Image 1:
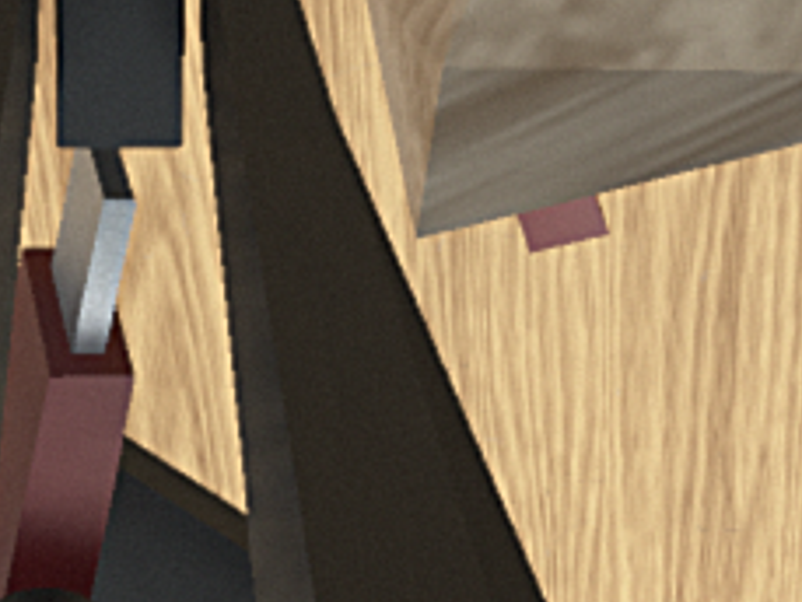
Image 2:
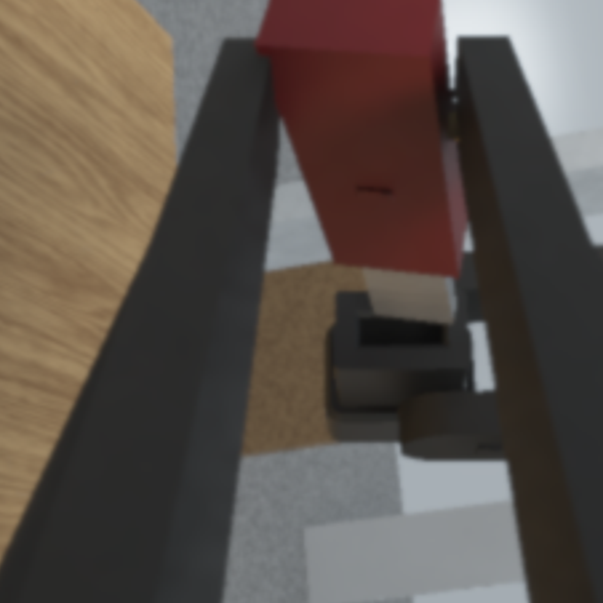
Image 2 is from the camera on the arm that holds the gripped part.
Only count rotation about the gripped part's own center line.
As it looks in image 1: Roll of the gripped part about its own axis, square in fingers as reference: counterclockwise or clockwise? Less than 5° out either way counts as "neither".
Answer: Counterclockwise
